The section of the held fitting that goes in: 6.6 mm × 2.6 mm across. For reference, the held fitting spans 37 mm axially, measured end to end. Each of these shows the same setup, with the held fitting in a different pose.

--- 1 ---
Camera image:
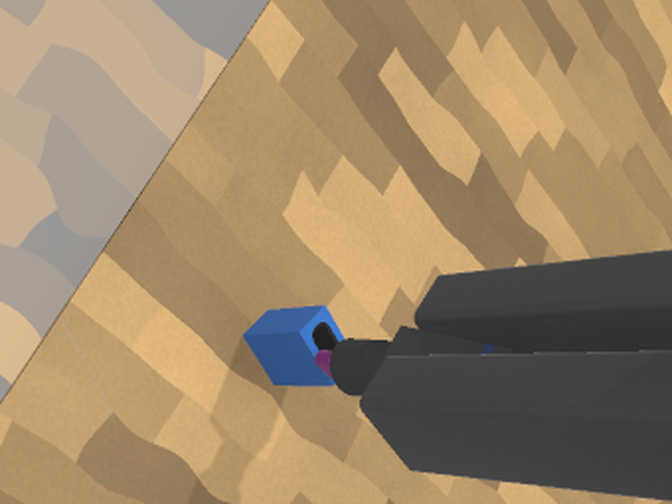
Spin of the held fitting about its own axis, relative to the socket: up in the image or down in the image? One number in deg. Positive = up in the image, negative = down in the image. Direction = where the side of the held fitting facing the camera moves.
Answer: -16
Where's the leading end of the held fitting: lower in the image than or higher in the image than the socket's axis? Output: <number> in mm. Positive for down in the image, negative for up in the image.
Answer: 3.2
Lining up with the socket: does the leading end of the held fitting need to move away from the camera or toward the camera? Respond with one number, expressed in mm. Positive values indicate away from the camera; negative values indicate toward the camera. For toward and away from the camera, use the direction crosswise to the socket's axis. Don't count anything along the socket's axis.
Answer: 0.9
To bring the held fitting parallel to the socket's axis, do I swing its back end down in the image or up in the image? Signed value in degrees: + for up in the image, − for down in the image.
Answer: 2
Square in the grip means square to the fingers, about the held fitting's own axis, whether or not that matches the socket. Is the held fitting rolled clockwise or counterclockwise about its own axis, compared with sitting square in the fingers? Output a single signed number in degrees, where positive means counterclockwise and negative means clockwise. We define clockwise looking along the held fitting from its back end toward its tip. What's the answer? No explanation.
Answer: 7
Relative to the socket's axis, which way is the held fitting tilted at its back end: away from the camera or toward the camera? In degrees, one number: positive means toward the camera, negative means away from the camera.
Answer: 3
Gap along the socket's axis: 0.8 mm

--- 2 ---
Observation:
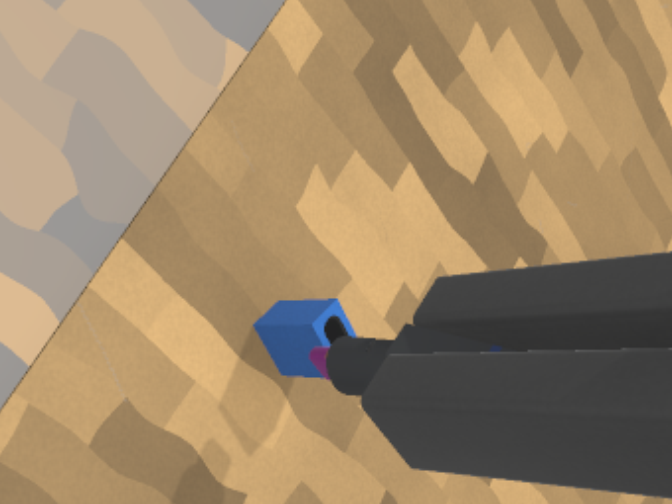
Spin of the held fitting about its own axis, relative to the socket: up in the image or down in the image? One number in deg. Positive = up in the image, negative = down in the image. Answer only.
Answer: -11
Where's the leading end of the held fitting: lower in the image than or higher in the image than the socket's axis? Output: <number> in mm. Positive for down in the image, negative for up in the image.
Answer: 4.0
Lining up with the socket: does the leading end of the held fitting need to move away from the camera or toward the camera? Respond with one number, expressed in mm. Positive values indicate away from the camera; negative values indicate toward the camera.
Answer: 5.2
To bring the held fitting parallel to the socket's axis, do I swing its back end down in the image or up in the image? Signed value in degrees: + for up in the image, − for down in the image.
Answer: 1
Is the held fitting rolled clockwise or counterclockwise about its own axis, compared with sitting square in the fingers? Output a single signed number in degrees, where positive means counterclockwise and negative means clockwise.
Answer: 1
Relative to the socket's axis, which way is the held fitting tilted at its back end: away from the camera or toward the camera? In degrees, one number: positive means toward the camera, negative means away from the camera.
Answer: 2
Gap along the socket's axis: 1.4 mm
